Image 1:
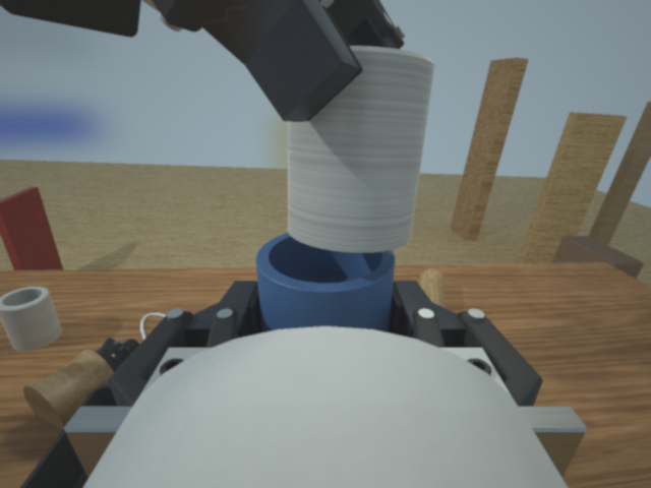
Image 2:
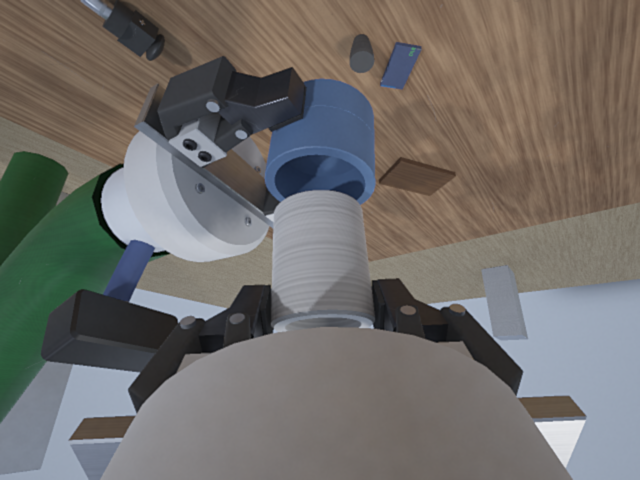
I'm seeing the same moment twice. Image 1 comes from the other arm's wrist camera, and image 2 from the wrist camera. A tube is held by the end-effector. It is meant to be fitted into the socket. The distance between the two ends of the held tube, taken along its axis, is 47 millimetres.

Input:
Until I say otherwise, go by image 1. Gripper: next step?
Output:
Tilt the tube's rear end 2° left and 5° to the near side, pivoting on its leading end. Move the tube 7.4 mm left and 4.0 mm to the far side. Then guide it straight in.
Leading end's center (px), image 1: [348, 230]
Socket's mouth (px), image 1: [325, 253]
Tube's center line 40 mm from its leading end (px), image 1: [358, 90]
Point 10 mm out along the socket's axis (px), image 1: [325, 225]
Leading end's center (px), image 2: [318, 216]
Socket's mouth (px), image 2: [319, 185]
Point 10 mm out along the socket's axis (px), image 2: [318, 205]
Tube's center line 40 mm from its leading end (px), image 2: [322, 307]
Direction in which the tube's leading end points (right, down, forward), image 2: [-0.04, -0.89, 0.46]
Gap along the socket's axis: 10.1 mm
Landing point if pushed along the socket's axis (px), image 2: [319, 197]
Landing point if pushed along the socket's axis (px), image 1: [347, 258]
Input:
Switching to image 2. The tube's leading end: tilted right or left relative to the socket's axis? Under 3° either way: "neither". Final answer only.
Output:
Left
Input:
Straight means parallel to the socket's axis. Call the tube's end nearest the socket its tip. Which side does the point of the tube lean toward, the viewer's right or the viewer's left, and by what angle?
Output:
The viewer's left, 6°
